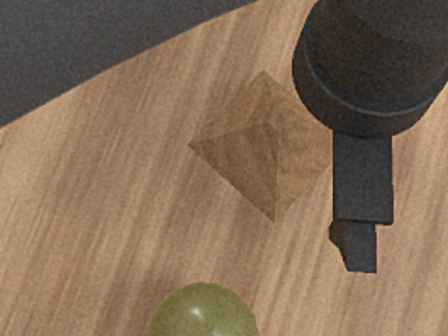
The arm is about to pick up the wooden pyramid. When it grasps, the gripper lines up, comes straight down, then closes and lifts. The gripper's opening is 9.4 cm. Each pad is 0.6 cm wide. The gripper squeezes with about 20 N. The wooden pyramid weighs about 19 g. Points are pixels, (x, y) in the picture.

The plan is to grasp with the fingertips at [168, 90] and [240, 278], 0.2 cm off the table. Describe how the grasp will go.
A finger catches its edge, and pushes it aside.
